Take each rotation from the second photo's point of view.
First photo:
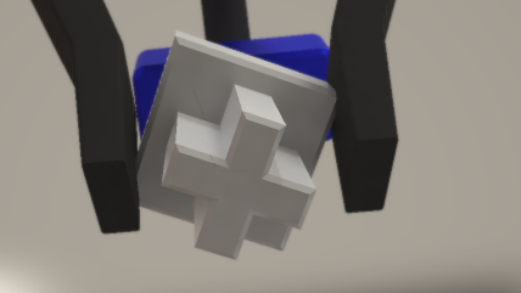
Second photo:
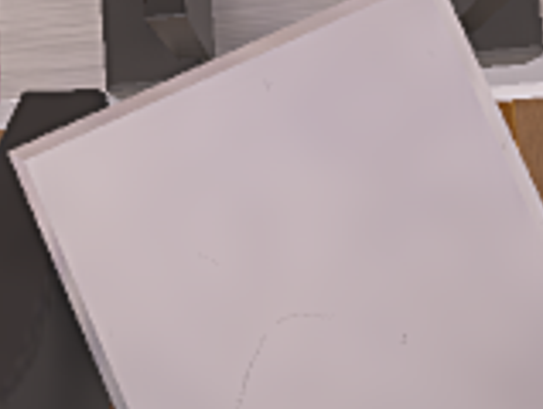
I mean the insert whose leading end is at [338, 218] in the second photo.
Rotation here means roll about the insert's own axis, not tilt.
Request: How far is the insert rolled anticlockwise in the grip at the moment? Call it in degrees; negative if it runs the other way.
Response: +23
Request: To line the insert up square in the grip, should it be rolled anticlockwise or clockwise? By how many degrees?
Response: Clockwise, 23 deg
